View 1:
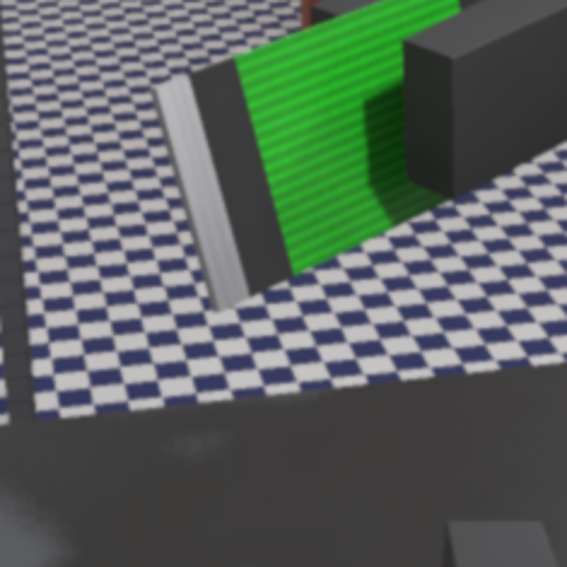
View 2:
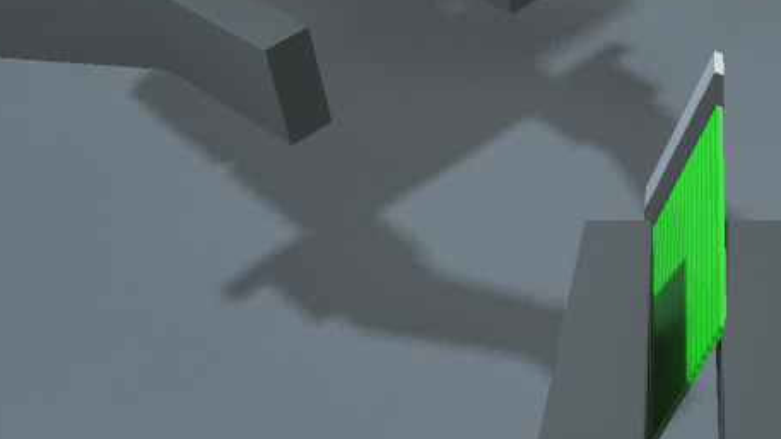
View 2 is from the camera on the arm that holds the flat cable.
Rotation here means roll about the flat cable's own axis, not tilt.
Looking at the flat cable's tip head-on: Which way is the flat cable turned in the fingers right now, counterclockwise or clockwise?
Counterclockwise
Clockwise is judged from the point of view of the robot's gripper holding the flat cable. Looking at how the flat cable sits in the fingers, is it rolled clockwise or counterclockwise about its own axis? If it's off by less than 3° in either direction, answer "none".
Clockwise
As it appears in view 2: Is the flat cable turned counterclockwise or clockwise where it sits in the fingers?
Clockwise
